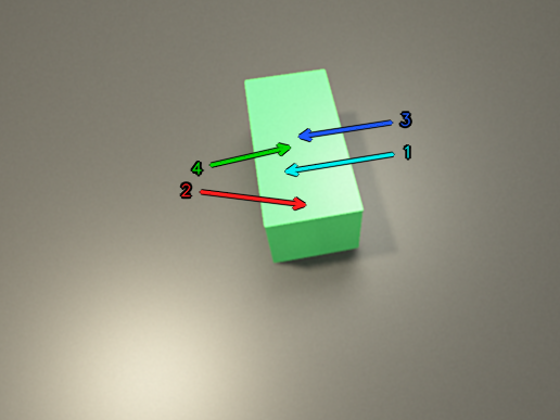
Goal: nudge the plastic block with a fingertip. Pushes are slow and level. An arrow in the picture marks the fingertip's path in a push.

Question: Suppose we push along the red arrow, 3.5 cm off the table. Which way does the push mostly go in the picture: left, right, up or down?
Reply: right

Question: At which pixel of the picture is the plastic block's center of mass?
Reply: [300, 161]

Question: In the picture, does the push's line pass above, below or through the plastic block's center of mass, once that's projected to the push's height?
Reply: Below it

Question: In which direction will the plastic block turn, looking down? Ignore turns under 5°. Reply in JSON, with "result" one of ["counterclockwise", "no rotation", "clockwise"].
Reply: {"result": "counterclockwise"}
